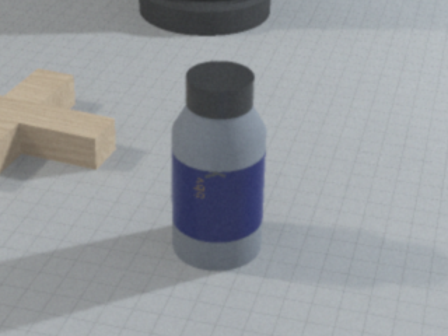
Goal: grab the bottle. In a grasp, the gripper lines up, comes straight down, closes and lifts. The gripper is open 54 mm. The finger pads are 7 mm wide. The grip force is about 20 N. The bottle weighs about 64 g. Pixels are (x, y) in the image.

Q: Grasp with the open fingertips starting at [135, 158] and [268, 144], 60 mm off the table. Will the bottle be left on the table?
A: Yes
